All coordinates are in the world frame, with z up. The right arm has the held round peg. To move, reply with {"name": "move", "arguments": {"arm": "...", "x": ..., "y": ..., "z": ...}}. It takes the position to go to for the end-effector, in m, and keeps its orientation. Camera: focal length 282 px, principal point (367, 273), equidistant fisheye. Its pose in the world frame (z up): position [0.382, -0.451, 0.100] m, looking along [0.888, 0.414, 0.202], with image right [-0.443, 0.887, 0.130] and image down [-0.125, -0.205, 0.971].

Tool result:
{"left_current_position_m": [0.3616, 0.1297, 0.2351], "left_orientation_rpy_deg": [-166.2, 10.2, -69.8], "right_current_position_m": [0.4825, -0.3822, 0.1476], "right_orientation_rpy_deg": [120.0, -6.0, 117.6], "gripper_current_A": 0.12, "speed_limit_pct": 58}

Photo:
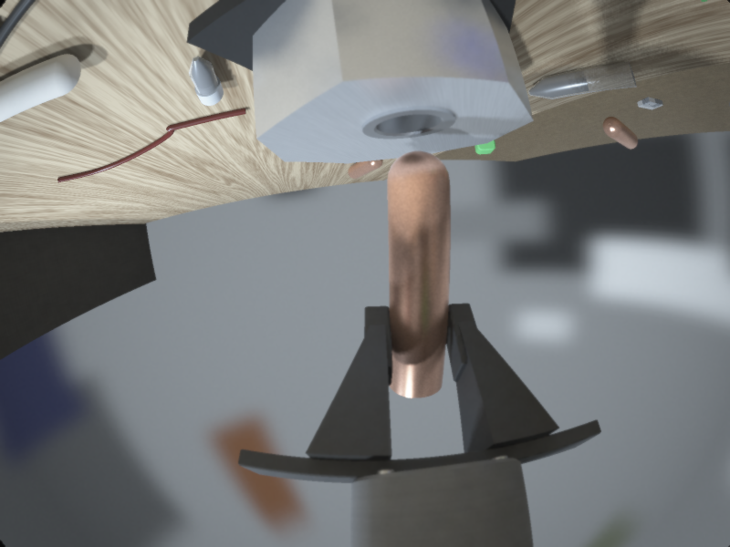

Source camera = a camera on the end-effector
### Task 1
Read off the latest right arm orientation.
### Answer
[120.0, -6.0, 117.6]
